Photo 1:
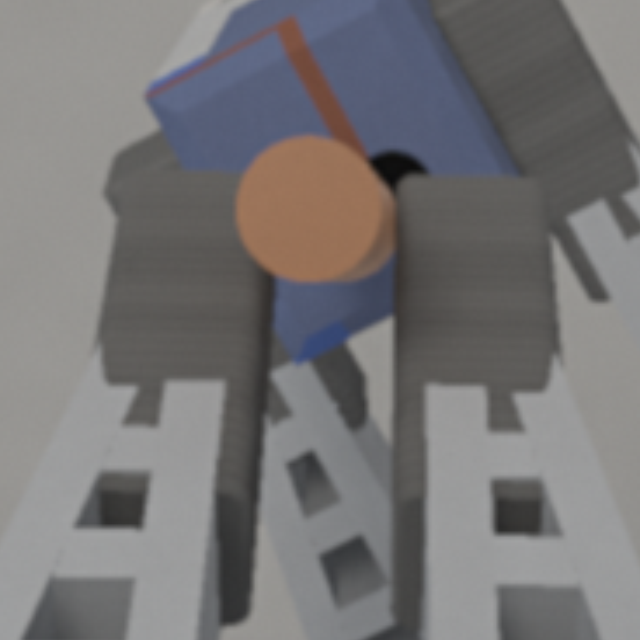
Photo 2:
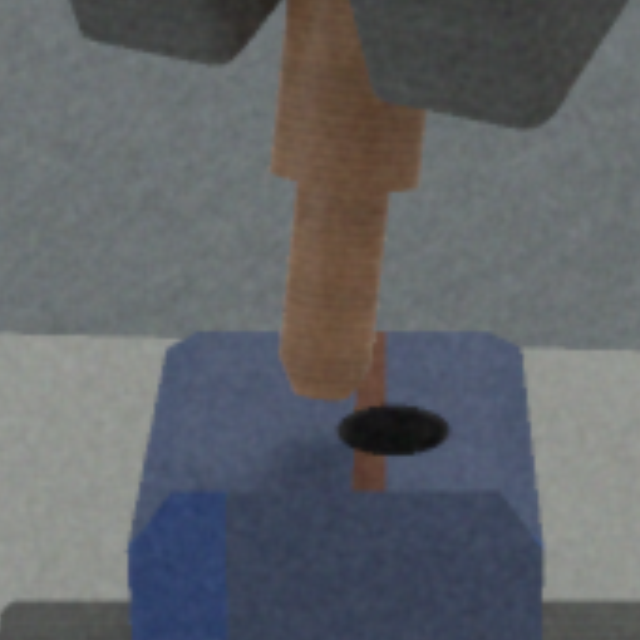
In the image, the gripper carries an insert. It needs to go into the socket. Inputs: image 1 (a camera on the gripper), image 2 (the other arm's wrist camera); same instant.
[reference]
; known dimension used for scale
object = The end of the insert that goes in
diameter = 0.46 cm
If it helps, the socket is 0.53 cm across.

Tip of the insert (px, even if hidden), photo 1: (351, 228)
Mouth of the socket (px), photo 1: (393, 189)
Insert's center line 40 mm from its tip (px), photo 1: (314, 211)
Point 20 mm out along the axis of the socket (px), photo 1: (388, 260)
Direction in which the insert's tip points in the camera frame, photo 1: [0.03, 0.12, 0.99]
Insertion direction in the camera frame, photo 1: [0.02, -0.14, 0.99]
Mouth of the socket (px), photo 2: (393, 430)
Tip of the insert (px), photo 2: (321, 393)
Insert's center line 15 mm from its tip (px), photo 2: (353, 95)
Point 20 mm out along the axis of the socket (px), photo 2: (393, 53)
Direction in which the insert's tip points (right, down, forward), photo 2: [-0.11, 0.97, 0.21]
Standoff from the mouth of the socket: 2.4 mm
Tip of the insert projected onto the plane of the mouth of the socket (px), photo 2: (322, 435)
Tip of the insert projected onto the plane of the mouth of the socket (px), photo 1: (352, 220)

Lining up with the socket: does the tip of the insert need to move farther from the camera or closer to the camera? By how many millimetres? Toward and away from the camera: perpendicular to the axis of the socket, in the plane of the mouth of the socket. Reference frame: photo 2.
Farther, 0.6 mm

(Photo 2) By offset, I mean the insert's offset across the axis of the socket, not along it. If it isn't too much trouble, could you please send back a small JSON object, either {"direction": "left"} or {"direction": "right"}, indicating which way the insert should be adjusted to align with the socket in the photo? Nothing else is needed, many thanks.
{"direction": "right"}

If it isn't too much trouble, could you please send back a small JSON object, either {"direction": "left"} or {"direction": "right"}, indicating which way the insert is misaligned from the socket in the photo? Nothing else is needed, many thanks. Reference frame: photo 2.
{"direction": "left"}

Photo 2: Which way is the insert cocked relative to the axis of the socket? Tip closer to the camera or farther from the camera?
Closer

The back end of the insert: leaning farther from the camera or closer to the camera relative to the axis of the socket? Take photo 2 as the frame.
Farther
